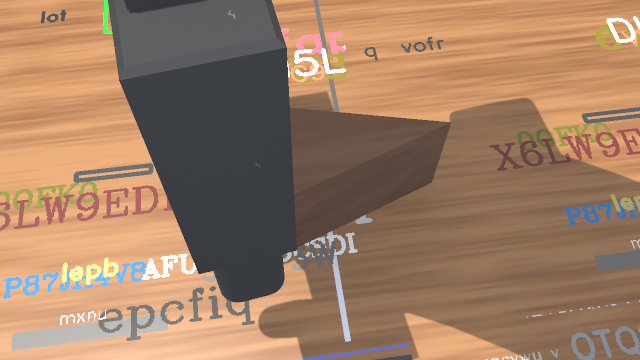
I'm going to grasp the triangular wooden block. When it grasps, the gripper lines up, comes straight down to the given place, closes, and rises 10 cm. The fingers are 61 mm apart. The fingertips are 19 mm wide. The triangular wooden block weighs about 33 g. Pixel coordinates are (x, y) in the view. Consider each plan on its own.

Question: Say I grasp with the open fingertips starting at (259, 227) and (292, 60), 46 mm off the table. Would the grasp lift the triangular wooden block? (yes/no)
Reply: no

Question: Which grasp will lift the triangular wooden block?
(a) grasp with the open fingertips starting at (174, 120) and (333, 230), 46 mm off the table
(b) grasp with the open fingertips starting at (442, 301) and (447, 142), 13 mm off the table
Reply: (b)

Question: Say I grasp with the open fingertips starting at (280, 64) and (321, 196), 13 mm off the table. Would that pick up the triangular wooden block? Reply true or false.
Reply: false

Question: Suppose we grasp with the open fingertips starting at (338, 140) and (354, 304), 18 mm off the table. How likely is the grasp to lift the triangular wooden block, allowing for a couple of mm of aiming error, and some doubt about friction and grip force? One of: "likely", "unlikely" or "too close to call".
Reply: likely
